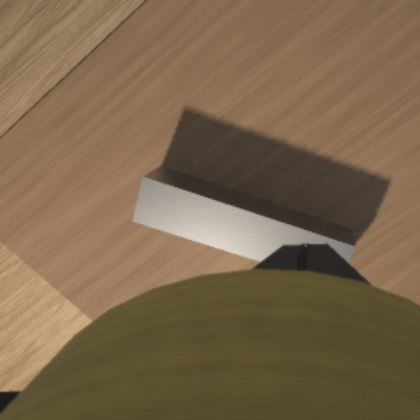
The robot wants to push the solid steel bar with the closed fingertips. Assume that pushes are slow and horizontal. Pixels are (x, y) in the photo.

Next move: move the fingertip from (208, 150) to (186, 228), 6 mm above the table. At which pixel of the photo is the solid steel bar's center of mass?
(249, 225)

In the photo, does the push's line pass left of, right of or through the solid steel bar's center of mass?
Left of it

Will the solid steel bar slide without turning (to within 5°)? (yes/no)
no
